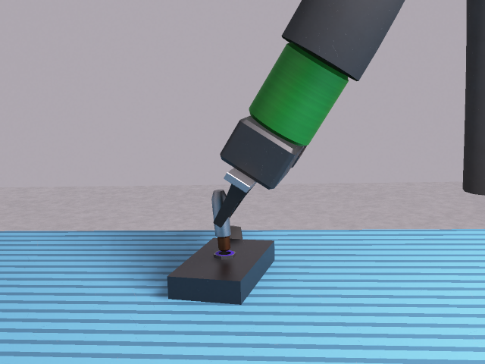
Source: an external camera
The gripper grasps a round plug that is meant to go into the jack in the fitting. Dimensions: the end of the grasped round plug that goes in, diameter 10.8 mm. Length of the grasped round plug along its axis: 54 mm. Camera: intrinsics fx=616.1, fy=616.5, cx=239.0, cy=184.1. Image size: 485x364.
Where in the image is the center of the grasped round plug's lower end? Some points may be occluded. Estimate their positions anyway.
(224, 250)

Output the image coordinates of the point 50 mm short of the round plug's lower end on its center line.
(219, 195)

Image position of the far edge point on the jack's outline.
(224, 251)

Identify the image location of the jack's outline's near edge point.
(224, 254)

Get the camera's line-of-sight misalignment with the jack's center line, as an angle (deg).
73.1°

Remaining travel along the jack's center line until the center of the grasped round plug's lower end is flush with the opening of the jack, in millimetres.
2.7 mm

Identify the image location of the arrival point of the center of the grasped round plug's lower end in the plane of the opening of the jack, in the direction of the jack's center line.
(224, 253)

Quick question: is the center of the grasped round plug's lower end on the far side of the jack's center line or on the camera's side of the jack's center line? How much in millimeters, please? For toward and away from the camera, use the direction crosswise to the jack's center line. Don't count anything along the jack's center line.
Can't tell exactly from this view: probably between 11.0 mm to the camera's side and 2.0 mm to the far side. A closer look or another angle would help.

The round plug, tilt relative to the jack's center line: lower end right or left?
Right

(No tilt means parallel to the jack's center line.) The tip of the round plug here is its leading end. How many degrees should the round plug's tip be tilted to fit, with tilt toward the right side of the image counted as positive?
-3.5°
